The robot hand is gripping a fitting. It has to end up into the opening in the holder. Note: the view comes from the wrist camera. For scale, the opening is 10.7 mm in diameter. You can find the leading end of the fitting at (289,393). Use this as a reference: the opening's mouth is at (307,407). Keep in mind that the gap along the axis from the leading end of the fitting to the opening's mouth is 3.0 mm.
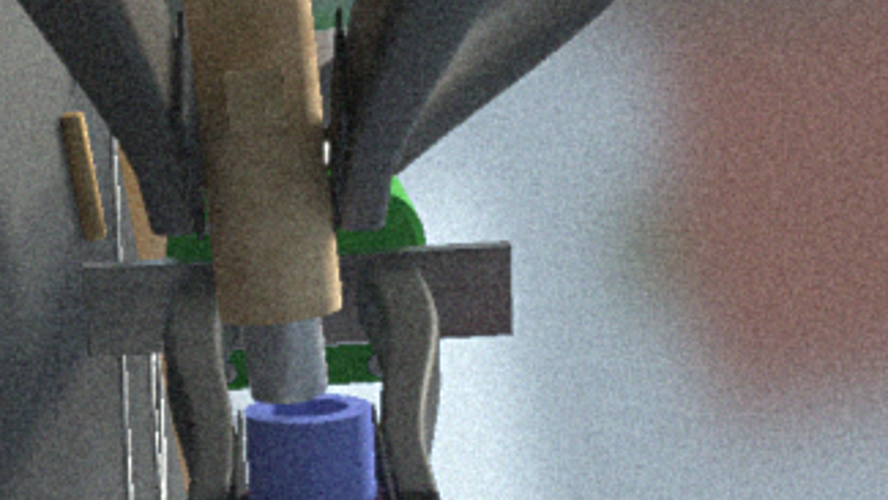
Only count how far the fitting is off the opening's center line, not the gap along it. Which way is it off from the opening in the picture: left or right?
Left

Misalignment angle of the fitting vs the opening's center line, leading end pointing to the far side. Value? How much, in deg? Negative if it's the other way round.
2.5

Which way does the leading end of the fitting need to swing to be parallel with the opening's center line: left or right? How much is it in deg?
left, 3.1°

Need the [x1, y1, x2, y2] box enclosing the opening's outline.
[267, 398, 348, 417]

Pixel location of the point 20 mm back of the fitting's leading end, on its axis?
(272,239)

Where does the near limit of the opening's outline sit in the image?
(308,417)

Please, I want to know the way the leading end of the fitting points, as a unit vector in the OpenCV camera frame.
[0.11, 0.99, 0.10]

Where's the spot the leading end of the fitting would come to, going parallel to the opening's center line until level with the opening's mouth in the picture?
(290,416)
